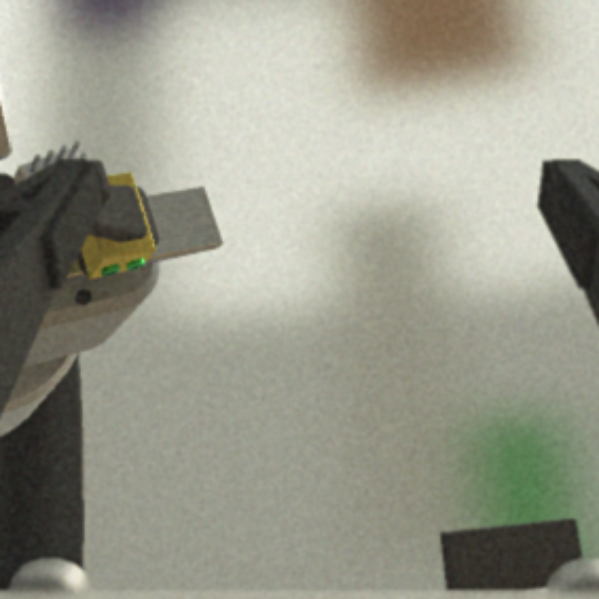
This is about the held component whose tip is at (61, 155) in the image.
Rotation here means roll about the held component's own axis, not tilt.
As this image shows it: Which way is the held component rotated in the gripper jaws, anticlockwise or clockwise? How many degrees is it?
12.5° anticlockwise

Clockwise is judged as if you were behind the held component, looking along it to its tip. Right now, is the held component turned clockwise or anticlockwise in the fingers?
clockwise
